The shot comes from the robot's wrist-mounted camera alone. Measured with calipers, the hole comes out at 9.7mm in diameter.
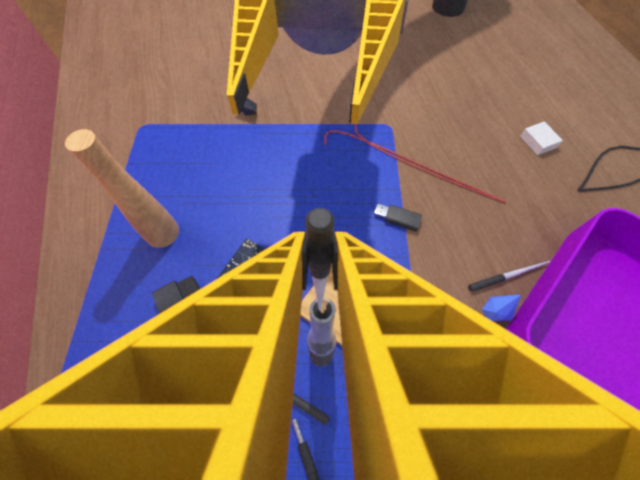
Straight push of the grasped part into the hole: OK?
Yes. It's lined up and straight, so guide it straight in.
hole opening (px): x=322, y=309
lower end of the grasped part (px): x=320, y=309
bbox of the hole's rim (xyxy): [312, 300, 332, 319]
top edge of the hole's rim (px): x=322, y=300
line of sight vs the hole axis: 15 degrees
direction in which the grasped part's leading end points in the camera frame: [0.00, 0.44, 0.90]
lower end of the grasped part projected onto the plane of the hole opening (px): x=320, y=309
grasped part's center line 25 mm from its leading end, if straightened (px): x=320, y=293
